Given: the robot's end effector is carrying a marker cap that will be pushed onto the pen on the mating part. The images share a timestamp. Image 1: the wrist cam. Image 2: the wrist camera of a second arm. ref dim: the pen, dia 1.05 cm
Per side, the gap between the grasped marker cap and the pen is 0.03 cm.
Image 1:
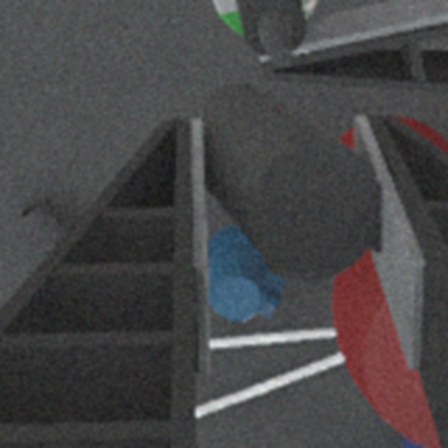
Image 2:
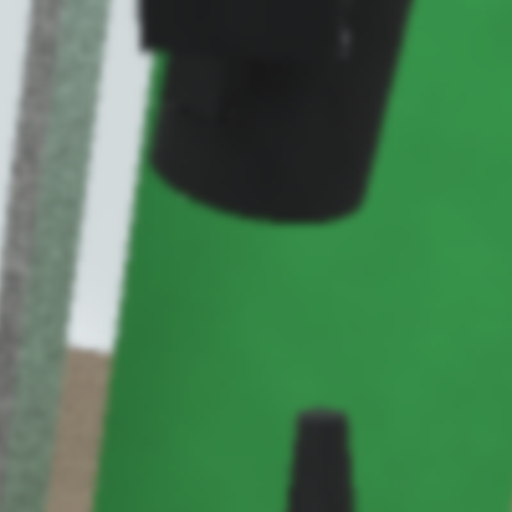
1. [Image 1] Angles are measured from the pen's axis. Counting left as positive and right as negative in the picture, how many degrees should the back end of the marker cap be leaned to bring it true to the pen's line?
14.3°
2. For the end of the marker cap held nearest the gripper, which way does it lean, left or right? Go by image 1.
right
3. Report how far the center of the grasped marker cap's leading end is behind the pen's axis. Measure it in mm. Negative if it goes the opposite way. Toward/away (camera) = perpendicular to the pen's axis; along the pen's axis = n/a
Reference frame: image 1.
4
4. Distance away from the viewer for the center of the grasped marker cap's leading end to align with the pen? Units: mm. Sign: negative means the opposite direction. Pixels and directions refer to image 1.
-4
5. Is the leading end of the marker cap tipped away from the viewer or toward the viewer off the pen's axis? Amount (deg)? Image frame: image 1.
11.3 degrees away
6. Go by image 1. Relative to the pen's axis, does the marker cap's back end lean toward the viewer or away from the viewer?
toward
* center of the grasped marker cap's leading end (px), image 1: (237, 138)
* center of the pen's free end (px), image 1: (281, 57)
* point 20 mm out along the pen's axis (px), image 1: (297, 124)
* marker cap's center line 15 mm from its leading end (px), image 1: (272, 169)
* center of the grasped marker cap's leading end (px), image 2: (256, 180)
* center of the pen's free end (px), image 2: (322, 414)
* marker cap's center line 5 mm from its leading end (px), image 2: (272, 105)
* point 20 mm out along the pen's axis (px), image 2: (328, 78)
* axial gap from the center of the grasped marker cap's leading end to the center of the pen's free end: 13 mm
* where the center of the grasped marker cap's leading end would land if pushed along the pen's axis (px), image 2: (254, 384)
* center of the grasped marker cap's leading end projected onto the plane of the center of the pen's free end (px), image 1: (232, 93)
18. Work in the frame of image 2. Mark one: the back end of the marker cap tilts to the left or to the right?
right
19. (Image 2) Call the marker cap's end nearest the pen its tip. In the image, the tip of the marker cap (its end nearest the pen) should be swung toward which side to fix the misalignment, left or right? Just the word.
right
